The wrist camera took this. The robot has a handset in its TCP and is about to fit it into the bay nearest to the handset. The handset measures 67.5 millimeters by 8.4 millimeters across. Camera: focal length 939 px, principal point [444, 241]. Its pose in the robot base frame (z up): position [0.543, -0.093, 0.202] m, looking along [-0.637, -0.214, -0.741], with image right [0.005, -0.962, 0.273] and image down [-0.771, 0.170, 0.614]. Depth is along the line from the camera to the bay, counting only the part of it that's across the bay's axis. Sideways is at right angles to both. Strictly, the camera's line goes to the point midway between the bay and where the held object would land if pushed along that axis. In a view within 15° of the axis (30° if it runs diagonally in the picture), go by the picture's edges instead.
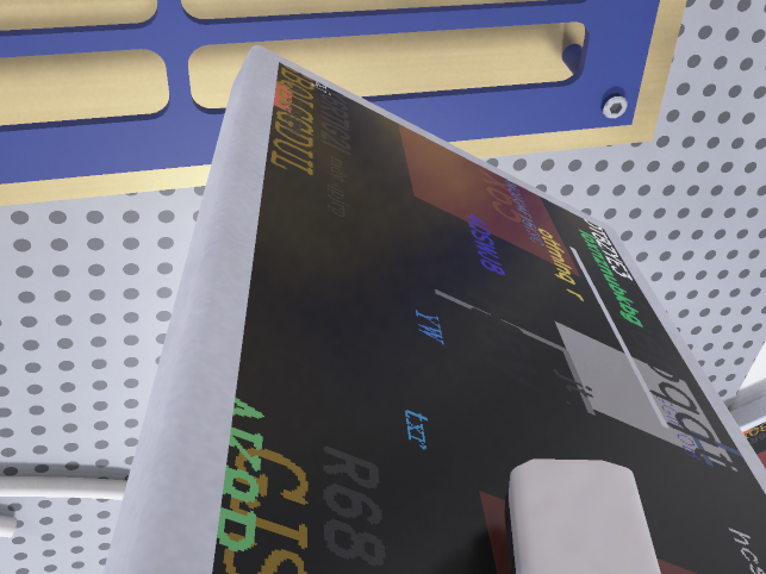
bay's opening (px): [399, 67]
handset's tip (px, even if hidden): [435, 161]
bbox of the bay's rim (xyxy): [185, 20, 592, 116]
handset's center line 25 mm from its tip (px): [454, 229]
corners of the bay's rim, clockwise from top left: [185, 46], [592, 20], [580, 84], [193, 116]
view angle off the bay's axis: 32°
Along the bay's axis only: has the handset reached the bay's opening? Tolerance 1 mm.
no
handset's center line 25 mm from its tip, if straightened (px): [481, 258]
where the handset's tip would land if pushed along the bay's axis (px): [399, 87]
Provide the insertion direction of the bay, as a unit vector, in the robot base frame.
[0.00, 0.00, -1.00]
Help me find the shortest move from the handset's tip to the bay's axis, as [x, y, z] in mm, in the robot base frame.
[4.2, -0.1, 0.0]
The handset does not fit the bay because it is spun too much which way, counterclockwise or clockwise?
clockwise
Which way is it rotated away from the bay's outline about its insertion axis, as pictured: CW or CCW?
CW
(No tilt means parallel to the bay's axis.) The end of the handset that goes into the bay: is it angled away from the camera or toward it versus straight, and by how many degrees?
Away from the camera, 15°
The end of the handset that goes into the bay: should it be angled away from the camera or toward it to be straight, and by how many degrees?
Toward the camera, 15°
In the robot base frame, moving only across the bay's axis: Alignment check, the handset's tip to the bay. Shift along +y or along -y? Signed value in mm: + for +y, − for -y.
0
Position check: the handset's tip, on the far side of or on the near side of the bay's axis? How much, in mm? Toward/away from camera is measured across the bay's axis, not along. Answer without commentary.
4 mm to the far side
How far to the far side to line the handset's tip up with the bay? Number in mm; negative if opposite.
-4
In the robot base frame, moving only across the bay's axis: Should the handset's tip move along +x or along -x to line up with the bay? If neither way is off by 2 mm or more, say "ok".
+x
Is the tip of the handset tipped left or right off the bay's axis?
right
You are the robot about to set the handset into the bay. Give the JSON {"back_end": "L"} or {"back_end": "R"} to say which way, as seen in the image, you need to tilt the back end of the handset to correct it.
{"back_end": "R"}
